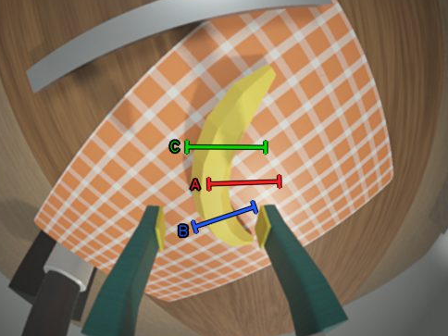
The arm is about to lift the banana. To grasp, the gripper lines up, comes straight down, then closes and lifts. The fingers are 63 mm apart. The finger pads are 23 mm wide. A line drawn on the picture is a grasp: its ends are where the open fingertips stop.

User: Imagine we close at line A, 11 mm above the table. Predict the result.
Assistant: A finger hits the banana on the way in.
